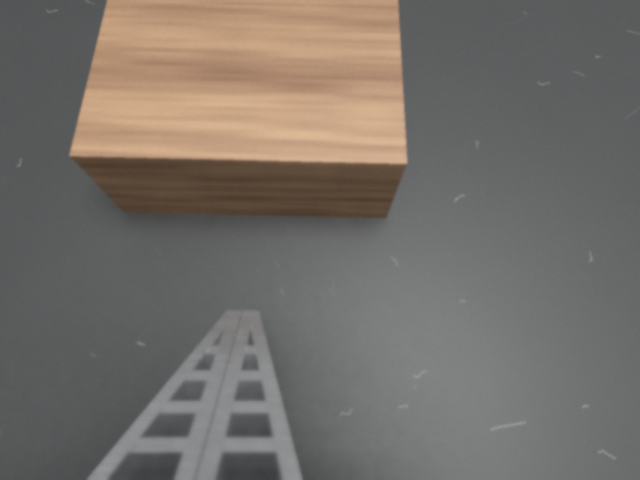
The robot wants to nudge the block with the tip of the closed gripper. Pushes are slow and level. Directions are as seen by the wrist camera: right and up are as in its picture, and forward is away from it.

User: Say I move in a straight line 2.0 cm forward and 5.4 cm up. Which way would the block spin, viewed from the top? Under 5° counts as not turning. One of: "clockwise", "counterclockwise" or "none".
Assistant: none

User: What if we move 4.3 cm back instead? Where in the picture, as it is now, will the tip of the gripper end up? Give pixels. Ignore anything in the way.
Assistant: [201, 378]

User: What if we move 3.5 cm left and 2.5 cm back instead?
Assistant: [60, 352]
